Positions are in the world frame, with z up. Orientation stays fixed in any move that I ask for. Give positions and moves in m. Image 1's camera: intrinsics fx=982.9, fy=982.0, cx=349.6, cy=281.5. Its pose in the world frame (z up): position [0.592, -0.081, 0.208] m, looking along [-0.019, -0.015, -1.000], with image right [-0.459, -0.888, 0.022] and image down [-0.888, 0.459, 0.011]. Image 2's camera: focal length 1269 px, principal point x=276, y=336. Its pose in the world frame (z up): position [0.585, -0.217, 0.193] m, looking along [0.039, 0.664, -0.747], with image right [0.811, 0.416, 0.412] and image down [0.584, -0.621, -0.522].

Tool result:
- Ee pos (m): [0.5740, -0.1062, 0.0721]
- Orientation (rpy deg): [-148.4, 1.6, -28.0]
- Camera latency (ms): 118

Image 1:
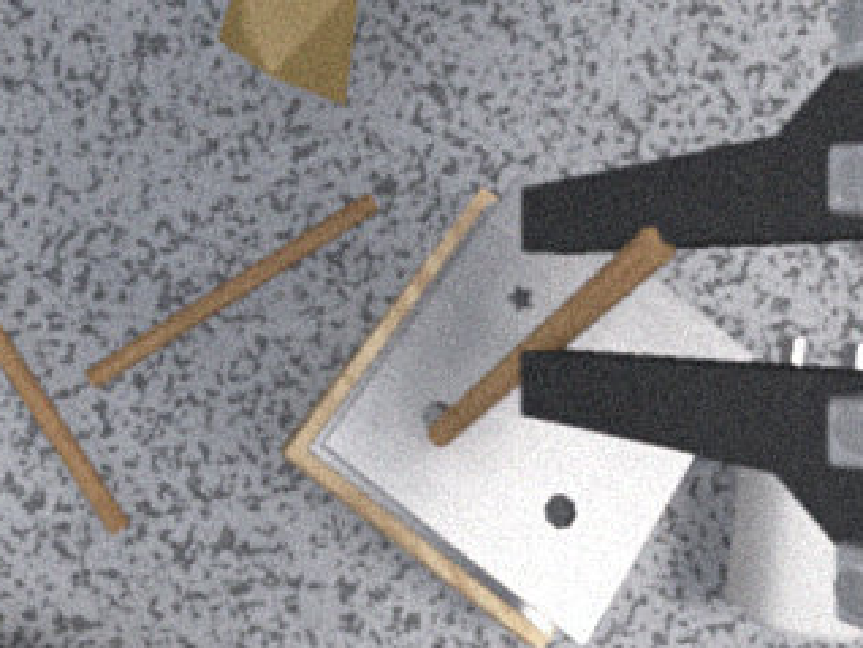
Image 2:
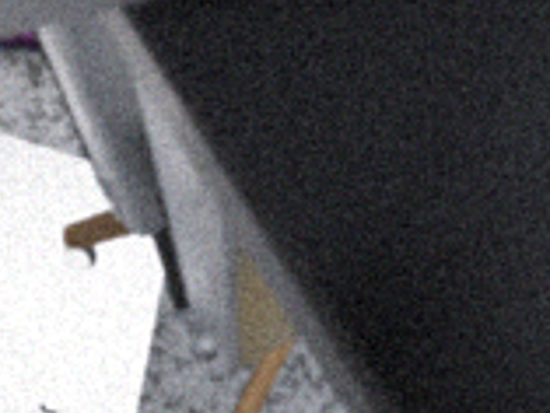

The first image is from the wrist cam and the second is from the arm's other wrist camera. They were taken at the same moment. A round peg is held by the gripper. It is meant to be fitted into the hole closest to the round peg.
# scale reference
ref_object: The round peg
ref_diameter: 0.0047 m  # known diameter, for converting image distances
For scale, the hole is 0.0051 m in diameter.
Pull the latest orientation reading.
[-148.4, 1.6, -28.0]
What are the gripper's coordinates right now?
[0.5740, -0.1062, 0.0721]
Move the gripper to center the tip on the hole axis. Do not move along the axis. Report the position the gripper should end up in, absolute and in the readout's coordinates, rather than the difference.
[0.5766, -0.1077, 0.0714]
